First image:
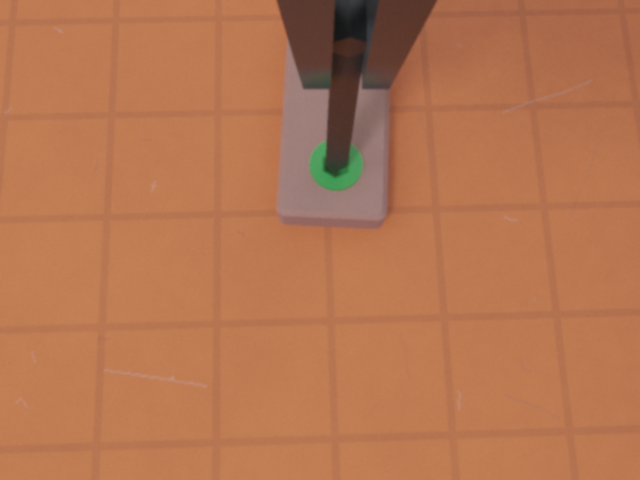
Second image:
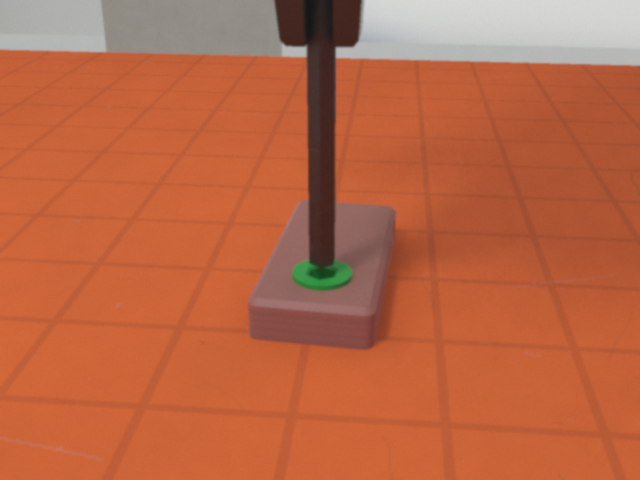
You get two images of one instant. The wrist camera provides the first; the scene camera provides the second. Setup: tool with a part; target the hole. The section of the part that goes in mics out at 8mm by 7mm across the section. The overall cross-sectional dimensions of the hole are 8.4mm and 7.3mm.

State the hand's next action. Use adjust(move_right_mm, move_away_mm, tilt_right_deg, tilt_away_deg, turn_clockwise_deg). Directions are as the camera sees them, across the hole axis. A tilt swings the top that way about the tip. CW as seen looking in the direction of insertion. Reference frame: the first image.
adjust(0.0, 0.0, 0, 1, 3)
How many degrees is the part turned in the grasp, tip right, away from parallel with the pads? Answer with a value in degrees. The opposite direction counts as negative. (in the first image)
-1
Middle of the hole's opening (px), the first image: (336, 163)
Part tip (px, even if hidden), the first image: (336, 160)
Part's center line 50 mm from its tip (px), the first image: (343, 92)
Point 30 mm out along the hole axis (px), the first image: (340, 126)
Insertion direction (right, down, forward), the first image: [-0.02, 0.25, 0.97]
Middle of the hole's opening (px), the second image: (322, 271)
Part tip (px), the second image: (322, 262)
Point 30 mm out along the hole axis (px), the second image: (322, 173)
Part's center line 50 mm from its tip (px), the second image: (321, 89)
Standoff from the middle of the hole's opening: 3.1 mm
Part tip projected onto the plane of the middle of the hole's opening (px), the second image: (322, 271)
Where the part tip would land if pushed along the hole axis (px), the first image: (336, 164)
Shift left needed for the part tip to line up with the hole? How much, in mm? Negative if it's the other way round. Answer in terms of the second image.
0.0
